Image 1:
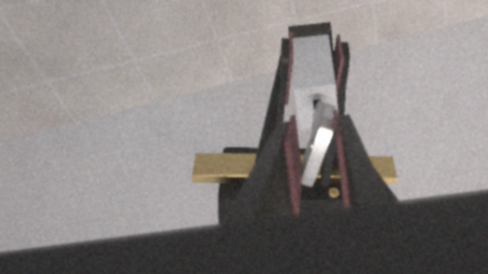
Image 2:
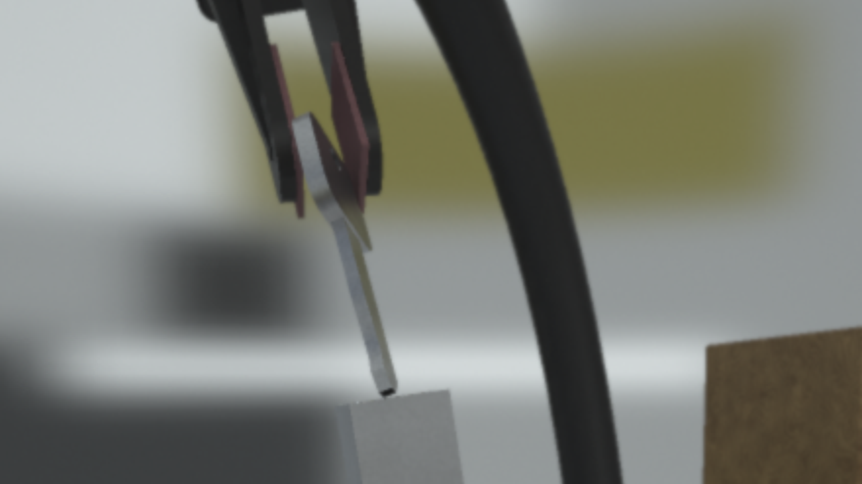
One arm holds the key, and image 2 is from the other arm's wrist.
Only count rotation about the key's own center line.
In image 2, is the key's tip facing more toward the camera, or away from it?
Toward
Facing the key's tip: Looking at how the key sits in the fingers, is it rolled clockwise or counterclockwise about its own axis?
Counterclockwise
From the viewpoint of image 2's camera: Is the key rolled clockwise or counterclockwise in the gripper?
Counterclockwise
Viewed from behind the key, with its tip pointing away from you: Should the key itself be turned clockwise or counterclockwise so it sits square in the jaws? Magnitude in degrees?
Counterclockwise, 26°
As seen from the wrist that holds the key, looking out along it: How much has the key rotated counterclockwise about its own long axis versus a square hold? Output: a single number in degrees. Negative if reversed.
-26
